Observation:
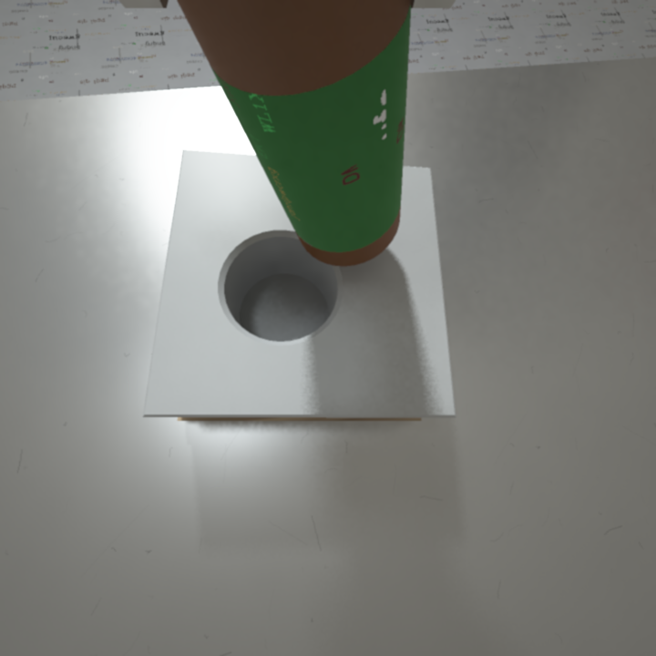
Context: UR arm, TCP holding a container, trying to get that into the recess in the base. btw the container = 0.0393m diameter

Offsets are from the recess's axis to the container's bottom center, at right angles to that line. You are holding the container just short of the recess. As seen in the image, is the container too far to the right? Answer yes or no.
Yes
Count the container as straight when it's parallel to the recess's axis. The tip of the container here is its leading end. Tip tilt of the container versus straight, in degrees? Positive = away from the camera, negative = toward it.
+2°
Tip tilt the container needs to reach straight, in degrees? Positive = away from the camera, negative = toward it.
-2°
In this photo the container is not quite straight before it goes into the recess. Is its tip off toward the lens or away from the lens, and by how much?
Away from the lens, 2°
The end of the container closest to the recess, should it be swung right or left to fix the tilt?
It should be swung left.
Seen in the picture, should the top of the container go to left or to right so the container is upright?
right
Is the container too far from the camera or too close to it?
Too far from the camera, by 24.0 mm.
